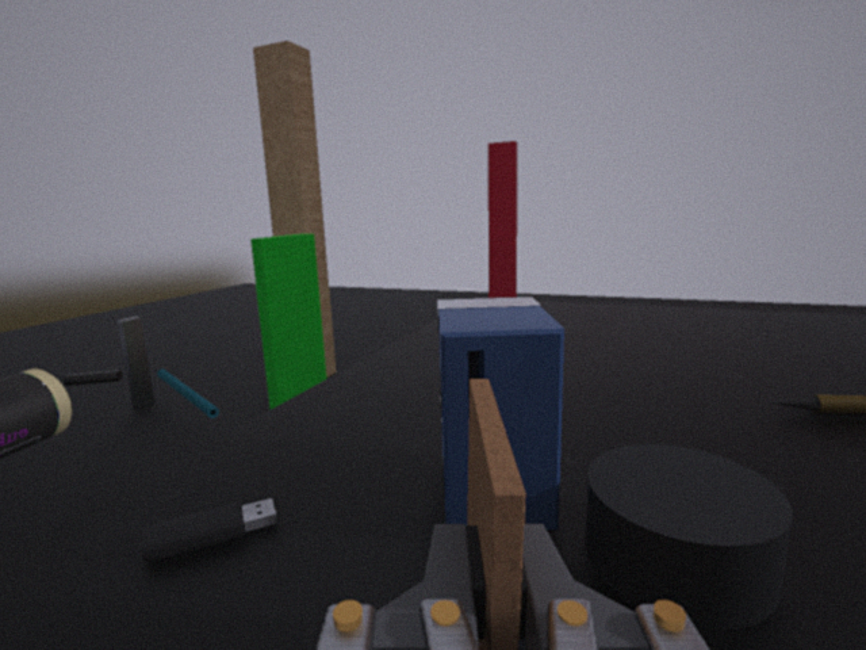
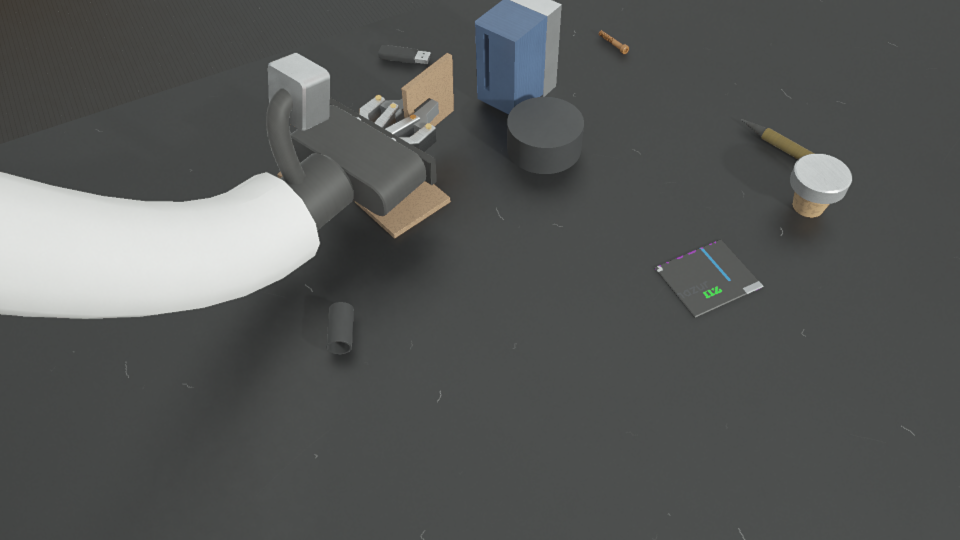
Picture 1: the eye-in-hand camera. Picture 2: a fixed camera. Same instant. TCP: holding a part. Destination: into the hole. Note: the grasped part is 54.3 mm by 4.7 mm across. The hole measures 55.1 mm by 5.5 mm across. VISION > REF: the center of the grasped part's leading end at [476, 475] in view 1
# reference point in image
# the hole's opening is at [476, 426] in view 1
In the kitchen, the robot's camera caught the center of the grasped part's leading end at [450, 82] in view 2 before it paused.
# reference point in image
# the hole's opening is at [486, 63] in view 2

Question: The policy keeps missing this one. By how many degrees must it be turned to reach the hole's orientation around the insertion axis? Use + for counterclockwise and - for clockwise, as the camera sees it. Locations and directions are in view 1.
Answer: 2°
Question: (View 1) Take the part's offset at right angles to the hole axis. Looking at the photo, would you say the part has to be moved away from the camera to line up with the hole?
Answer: Yes
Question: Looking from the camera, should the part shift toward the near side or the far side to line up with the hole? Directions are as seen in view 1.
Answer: Far side
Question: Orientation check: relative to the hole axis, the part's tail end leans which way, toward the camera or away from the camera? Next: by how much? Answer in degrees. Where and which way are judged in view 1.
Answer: 0°
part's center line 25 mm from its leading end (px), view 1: [486, 536]
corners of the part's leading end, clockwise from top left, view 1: [469, 378], [488, 378], [483, 563], [466, 563]
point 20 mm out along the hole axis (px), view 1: [482, 454]
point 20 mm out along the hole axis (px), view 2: [470, 75]
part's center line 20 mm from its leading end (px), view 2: [434, 95]
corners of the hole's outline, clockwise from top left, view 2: [483, 32], [488, 35], [489, 91], [484, 89]
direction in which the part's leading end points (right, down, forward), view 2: [0.62, -0.62, 0.47]
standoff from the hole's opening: 40.4 mm
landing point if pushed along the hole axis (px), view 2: [482, 56]
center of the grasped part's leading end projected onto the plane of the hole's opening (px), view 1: [466, 414]
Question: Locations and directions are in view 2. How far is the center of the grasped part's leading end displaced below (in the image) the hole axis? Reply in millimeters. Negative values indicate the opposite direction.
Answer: -5.8
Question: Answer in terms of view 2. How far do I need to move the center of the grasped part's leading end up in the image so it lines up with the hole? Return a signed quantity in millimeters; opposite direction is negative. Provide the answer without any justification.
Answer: -5.8
